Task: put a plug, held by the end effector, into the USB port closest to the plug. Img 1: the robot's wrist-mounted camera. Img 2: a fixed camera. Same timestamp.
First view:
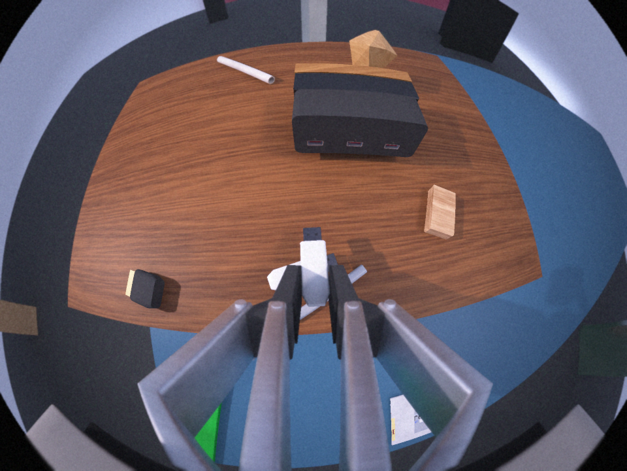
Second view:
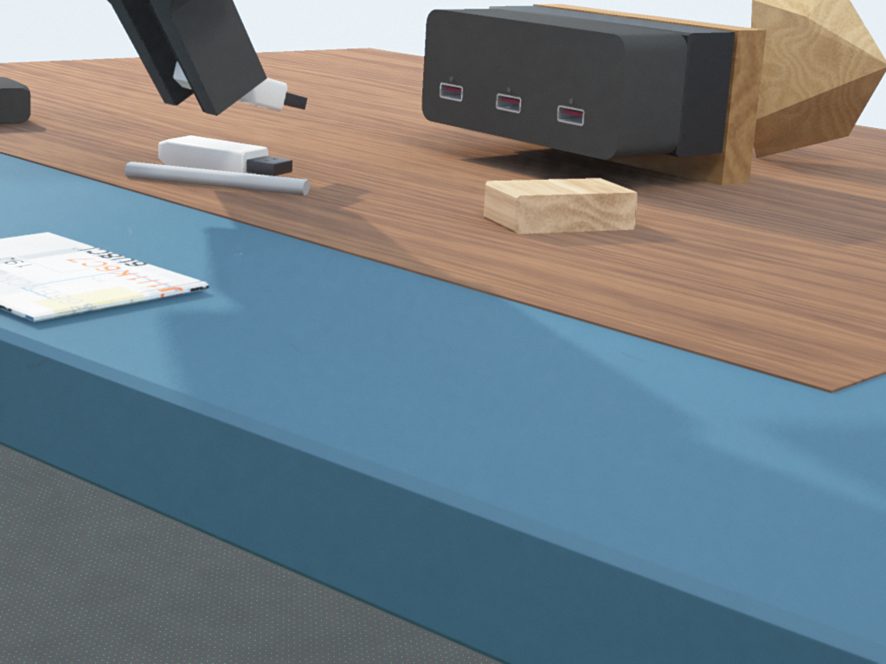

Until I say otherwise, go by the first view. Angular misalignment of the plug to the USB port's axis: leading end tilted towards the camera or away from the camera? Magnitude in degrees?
Away, 15 degrees

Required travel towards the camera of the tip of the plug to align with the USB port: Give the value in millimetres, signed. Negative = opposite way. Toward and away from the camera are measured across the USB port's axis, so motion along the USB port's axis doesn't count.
1.0

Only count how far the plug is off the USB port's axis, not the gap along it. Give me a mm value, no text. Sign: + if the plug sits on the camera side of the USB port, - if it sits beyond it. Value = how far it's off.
-1.0

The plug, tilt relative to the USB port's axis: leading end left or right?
Left
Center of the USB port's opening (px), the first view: [315, 143]
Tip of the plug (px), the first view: [311, 229]
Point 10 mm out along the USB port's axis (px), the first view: [315, 152]
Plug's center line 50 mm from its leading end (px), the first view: [316, 301]
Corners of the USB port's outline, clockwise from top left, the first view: [307, 141], [322, 141], [322, 144], [307, 144]
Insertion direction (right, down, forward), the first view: [0.00, -0.95, 0.32]
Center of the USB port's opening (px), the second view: [451, 92]
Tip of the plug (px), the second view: [296, 101]
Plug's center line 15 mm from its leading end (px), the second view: [265, 93]
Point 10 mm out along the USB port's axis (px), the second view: [432, 93]
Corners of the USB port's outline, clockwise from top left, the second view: [441, 84], [461, 88], [461, 100], [440, 95]
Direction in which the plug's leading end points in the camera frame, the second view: [0.67, 0.09, 0.73]
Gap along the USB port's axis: 74.4 mm
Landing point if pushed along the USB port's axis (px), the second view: [447, 93]
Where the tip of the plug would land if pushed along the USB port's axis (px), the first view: [312, 143]

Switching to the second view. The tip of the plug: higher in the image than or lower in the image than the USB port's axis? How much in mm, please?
Lower, 0.6 mm
